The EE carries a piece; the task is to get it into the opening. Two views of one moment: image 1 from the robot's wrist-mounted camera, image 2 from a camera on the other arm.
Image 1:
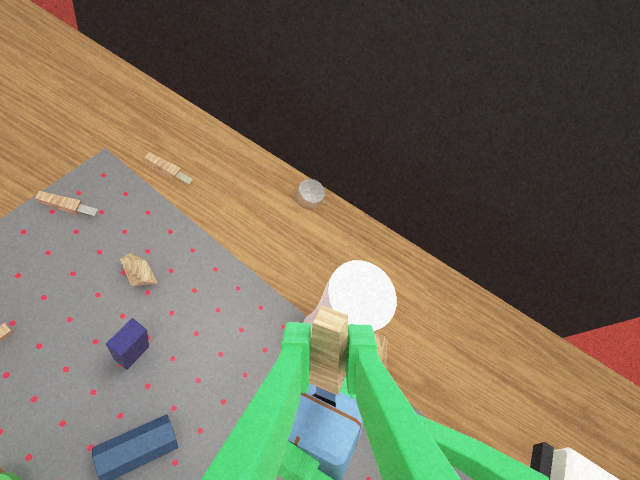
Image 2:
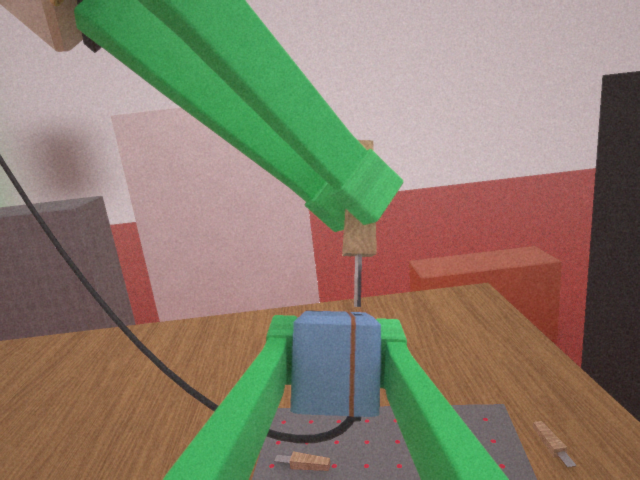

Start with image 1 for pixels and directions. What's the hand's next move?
Roll the piece 3.4 degrees clockwise, as seen from its rear end. Then push it straight in.
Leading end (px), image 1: (326, 396)
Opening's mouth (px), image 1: (325, 398)
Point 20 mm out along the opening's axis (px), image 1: (326, 376)
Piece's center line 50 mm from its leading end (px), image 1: (329, 333)
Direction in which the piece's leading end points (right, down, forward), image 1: [-0.01, 0.69, 0.72]
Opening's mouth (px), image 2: (358, 314)
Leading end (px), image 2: (357, 306)
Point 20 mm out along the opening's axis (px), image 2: (359, 257)
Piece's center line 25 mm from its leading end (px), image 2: (359, 235)
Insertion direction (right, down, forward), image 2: [-0.03, 0.99, -0.12]
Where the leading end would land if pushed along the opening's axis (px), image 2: (357, 314)
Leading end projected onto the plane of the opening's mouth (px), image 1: (325, 399)
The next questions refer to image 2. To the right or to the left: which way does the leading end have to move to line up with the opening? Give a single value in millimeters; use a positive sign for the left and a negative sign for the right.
0
